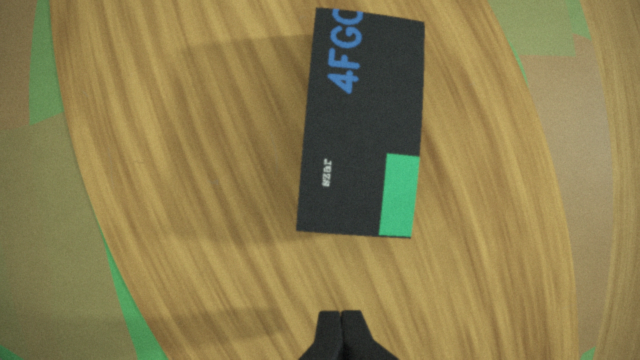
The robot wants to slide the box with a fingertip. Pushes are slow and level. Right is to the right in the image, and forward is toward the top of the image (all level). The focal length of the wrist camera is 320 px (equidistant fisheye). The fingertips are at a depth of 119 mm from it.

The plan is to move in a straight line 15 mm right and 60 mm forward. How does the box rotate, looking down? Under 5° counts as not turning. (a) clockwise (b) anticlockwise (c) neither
b

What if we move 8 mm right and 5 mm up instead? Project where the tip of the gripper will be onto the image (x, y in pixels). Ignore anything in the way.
(360, 328)

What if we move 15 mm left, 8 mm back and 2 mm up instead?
(302, 343)
